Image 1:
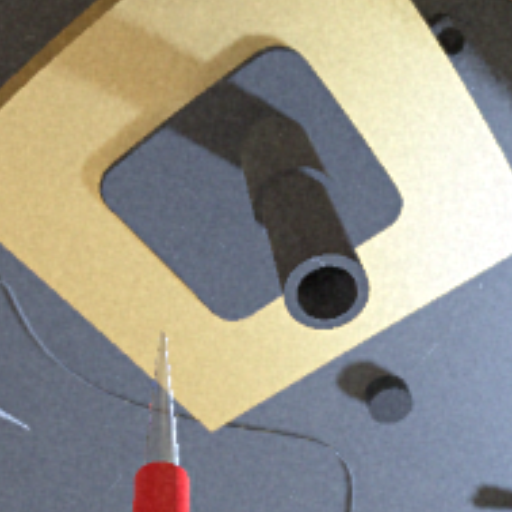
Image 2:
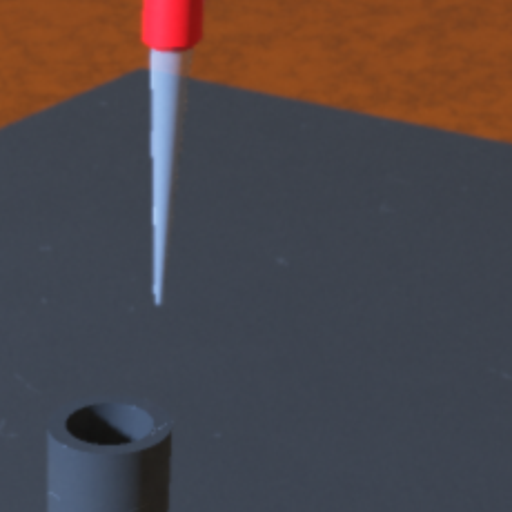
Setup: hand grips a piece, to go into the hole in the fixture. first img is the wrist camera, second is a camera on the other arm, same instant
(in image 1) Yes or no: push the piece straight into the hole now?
No. Move the piece 0.032 m right. Then push it straight in.

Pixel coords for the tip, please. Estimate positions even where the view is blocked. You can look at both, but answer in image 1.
x=162, y=333

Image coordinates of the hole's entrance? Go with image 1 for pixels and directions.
x=327, y=293

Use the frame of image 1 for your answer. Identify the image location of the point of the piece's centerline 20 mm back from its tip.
x=161, y=401

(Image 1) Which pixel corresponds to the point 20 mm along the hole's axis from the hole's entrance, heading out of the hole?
x=347, y=356

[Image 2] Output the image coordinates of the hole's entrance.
x=109, y=423

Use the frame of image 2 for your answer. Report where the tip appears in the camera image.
x=159, y=302

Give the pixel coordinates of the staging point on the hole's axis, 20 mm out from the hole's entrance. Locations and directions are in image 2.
x=111, y=285

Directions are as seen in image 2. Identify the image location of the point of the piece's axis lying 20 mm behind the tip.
x=165, y=171

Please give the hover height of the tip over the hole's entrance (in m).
0.003

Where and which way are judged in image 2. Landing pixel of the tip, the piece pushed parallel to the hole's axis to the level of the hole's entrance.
x=158, y=323

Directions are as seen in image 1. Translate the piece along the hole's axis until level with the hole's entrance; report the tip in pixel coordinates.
x=162, y=323
